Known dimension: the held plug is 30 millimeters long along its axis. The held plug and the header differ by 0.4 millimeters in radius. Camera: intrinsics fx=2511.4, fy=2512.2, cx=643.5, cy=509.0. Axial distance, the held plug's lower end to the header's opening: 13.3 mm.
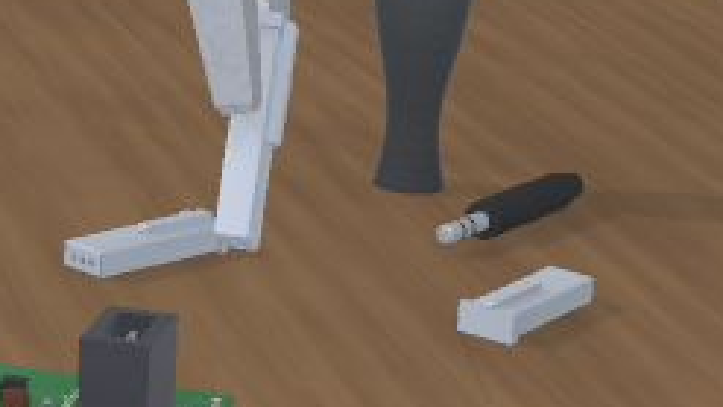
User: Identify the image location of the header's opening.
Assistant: [129, 325]
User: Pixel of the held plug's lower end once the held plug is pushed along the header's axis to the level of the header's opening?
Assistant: [230, 339]
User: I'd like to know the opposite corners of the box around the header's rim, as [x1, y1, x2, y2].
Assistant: [99, 312, 158, 339]
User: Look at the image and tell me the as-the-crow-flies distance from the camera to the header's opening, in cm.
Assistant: 33.9 cm
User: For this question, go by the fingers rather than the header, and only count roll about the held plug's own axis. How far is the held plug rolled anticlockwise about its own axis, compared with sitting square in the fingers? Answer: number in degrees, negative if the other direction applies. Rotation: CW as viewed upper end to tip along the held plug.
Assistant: 0
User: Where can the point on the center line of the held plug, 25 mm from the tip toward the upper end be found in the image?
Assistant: [264, 55]
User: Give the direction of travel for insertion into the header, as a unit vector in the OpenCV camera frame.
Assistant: [-0.11, 0.92, 0.38]
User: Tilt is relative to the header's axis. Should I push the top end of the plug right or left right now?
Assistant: Left
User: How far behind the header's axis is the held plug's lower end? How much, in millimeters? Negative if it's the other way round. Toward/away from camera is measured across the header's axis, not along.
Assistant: -3.3
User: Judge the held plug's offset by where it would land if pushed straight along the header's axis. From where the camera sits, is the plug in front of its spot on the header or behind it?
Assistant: in front
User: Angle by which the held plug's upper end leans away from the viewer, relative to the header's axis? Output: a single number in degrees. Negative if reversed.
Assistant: 27
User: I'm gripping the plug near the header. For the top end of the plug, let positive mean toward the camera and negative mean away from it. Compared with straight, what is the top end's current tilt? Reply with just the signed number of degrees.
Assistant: -27
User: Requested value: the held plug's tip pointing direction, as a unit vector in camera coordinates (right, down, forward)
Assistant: [-0.13, 0.99, -0.09]
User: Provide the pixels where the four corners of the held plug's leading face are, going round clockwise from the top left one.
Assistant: [212, 233], [247, 238], [258, 251], [224, 247]
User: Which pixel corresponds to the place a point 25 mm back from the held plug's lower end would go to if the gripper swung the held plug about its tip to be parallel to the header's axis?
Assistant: [245, 52]
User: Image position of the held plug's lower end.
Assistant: [235, 242]
